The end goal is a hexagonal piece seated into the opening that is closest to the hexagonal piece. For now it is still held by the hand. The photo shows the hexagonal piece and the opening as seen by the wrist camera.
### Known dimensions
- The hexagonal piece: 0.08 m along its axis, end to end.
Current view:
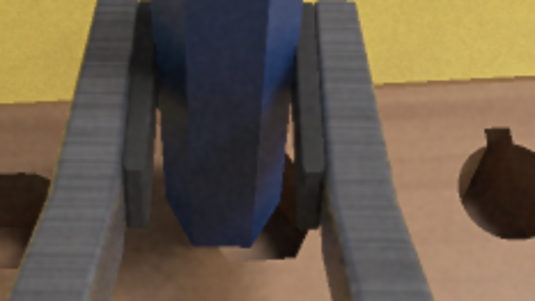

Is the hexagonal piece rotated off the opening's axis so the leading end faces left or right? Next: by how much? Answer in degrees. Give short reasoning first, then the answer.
Leading end at [222, 199]
50 mm back along its center line: [226, 15]
If it were straight, that would be at [226, 23]
The difference has a component of 0.8 px left
At about 9.31 px/mm, that's 0.8 / 9.31 = 0.1 mm
Its tail end leans asin(0.1 / 50) = 0° that way
Answer: 0°
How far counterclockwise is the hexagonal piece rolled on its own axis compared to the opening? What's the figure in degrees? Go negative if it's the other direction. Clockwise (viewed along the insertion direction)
-4
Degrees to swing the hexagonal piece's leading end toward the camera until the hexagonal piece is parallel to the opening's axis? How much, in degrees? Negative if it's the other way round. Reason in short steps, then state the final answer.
If it were straight, the hexagonal piece would be seen about 22° from end-on
It's seen about 23° from end-on
Its tail end leans 23 - 22 = 1° away from the camera, so its leading end points toward the camera
Answer: -1
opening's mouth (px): [258, 205]
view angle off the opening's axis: 21°
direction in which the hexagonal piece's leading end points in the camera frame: [-0.03, 0.57, 0.82]
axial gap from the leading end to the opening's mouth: 1.3 mm
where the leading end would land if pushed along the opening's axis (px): [222, 203]
